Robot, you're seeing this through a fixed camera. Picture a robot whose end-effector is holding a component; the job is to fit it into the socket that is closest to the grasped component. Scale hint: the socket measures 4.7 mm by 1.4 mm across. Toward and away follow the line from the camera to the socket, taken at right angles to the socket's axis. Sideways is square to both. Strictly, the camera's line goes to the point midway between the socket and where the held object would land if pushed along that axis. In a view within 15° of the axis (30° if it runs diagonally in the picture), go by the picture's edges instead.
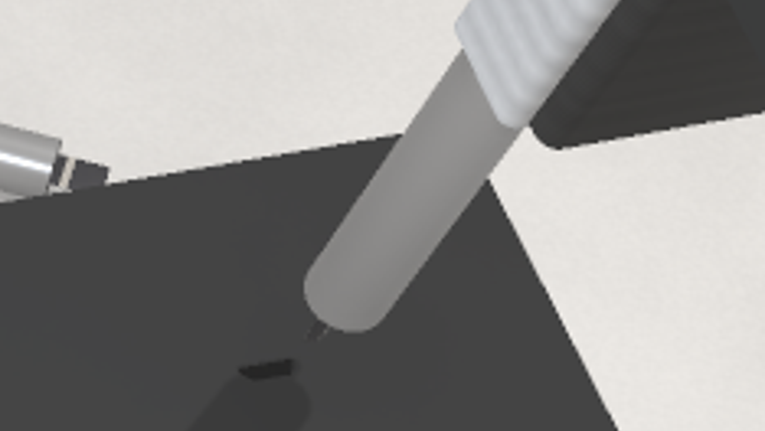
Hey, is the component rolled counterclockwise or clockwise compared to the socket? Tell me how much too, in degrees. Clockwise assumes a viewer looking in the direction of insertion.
36 deg counterclockwise
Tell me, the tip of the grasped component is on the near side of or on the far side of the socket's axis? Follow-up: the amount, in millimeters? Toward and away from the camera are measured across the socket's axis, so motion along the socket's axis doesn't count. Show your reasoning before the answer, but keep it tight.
Tip at [321, 328], socket at [269, 369]
Gap along the axis ≈ 4.0 mm
Pushed straight in, it lands at [310, 359]
Its miss has a component of 21.6 px to the far side
Scale that way ≈ 9.85 px/mm
Offset = 21.6 / 9.85 = 2.2 mm
Answer: 2.2 mm to the far side
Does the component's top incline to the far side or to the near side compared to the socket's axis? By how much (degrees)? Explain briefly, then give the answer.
Tip at [321, 328]
30 mm back along its center line: [471, 119]
If it were straight, that would be at [410, 74]
The difference has a component of 21.4 px to the near side
At about 10.38 px/mm, that's 21.4 / 10.38 = 2.1 mm
Its top leans asin(2.1 / 30) = 4° that way, so its tip points to the far side
Answer: 4 deg to the near side
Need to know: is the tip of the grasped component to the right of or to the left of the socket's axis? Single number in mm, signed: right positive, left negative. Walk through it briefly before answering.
Tip at [321, 328], socket at [269, 369]
Gap along the axis ≈ 4.0 mm
Pushed straight in, it lands at [310, 359]
Its miss has a component of 36.4 px right
Scale that way ≈ 12.94 px/mm
Offset = 36.4 / 12.94 = 2.8 mm
Answer: 2.8
